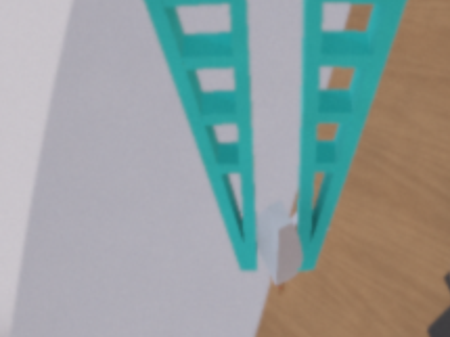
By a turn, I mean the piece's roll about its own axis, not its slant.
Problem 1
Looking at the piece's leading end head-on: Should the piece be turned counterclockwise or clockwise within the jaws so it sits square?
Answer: Counterclockwise
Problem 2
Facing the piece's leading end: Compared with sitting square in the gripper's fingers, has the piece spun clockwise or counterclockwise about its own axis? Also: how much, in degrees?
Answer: Clockwise, 26 degrees
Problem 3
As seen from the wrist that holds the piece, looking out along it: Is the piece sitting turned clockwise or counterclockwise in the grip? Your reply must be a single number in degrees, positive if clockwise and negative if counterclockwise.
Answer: -26
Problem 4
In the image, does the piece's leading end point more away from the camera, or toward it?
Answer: Away
